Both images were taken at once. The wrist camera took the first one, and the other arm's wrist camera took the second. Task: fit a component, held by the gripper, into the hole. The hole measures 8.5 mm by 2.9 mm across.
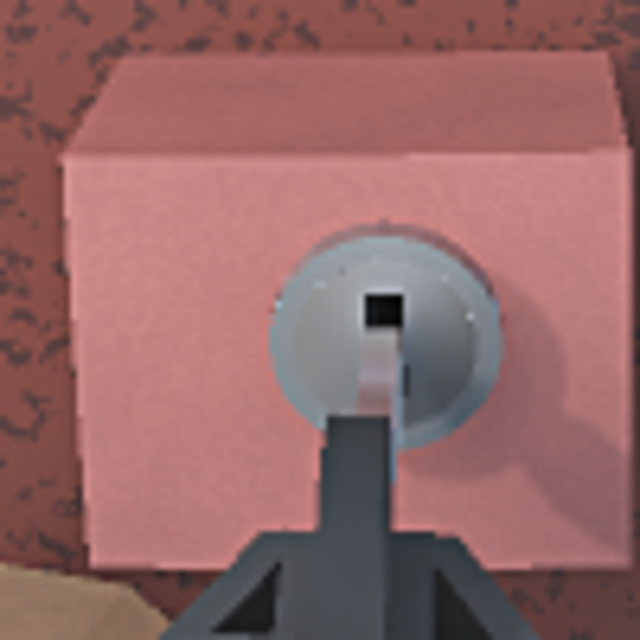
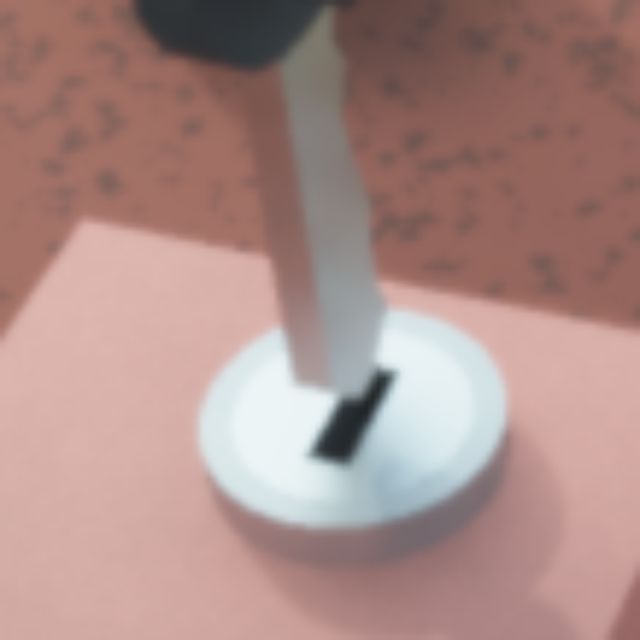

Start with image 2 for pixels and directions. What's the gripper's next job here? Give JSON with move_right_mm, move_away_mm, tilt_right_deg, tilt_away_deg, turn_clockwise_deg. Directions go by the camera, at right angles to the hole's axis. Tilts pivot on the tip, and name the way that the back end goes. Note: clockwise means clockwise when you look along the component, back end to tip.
{"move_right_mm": 0.1, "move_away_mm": 0.1, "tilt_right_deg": 1, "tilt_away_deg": 1, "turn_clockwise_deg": -1}
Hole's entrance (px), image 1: (385, 345)
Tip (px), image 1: (383, 361)
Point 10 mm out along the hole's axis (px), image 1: (380, 394)
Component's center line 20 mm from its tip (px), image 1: (372, 472)
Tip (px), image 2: (347, 377)
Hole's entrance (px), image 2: (353, 414)
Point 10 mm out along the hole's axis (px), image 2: (336, 292)
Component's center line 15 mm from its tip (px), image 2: (318, 192)
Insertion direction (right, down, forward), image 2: [0.00, 0.76, 0.65]
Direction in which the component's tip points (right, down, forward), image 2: [0.00, 0.75, 0.67]
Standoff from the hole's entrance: 3 mm
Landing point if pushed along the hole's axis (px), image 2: (352, 415)
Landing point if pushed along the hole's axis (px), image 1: (385, 346)
